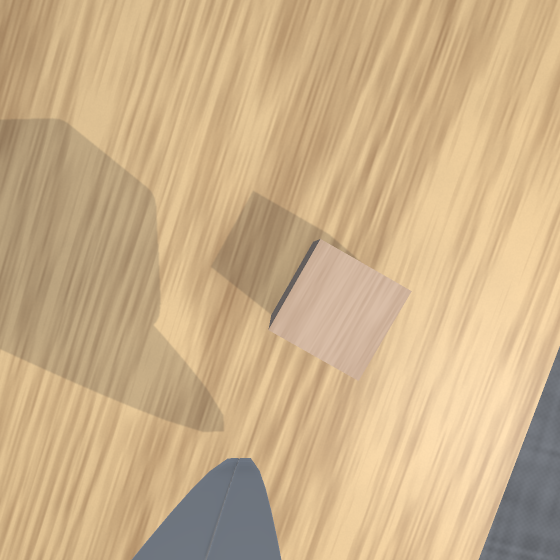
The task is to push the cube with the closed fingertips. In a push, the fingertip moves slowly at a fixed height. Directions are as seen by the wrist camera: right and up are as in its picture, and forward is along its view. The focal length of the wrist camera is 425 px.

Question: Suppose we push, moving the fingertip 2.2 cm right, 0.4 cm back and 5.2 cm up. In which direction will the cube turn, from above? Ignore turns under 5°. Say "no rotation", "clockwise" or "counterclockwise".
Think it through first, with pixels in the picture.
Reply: The push goes from [239, 465] to [299, 325].
In the picture, it goes mostly up.
The center of mass is at [333, 304].
The push's line passes left of the center of mass.
Pushing up, left of the center of mass, turns it clockwise.
Answer: clockwise

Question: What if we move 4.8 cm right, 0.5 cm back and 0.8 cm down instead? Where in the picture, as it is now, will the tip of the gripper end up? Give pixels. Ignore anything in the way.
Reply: [372, 492]
